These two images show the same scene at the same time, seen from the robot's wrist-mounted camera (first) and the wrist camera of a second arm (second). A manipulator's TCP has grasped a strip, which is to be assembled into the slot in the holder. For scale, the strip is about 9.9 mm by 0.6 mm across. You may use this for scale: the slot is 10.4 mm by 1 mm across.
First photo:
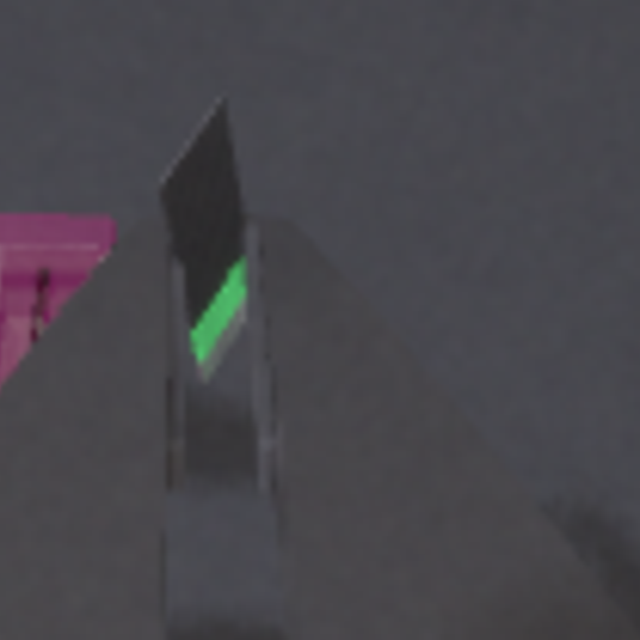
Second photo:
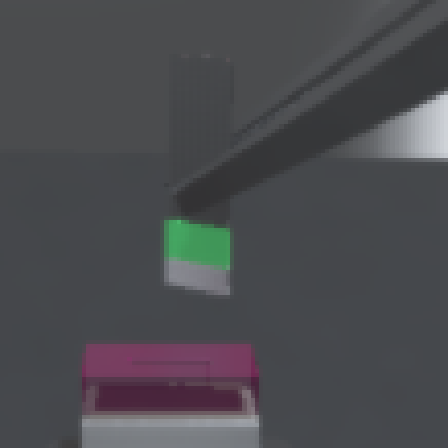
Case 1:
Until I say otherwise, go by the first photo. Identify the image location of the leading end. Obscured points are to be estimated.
(230, 338)
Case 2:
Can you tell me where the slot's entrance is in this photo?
(39, 311)
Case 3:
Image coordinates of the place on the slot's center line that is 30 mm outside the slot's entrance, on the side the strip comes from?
(16, 144)
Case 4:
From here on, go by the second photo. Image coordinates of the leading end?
(197, 289)
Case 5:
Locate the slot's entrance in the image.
(169, 360)
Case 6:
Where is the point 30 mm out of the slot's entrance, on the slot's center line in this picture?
(170, 132)
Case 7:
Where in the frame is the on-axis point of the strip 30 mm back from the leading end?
(200, 87)
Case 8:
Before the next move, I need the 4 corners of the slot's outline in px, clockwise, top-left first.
(130, 358), (208, 358), (208, 361), (130, 361)
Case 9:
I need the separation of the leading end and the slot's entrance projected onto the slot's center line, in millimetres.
4.6 mm
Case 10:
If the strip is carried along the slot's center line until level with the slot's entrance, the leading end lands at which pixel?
(196, 319)
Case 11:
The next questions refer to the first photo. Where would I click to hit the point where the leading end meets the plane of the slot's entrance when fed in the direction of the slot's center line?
(230, 361)
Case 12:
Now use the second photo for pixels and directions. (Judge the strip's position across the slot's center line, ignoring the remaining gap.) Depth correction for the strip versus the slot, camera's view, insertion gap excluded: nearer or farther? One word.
nearer
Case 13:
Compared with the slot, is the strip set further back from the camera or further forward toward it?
Further back
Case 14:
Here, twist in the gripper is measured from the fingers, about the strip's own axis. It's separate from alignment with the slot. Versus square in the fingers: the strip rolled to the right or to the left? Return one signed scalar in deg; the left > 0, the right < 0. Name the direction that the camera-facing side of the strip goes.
31.9
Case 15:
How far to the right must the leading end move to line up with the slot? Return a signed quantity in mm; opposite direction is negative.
-3.8
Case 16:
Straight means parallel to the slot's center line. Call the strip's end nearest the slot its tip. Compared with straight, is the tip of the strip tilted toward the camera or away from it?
The tip is tilted 6.1° away from the camera.
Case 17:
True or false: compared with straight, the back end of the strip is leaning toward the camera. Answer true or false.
true
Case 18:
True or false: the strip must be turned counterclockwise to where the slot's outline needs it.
True
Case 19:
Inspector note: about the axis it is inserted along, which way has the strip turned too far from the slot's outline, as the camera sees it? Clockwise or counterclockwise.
clockwise
